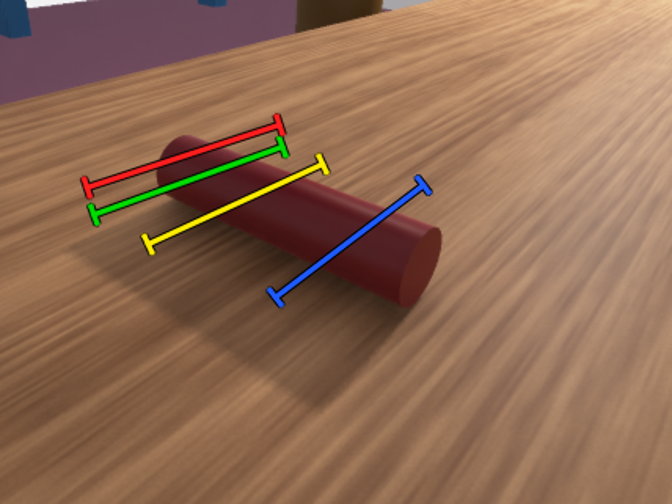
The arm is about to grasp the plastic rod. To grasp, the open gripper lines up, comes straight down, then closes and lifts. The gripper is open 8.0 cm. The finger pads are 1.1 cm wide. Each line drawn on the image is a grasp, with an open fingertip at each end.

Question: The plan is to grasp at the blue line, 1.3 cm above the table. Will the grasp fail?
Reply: No.
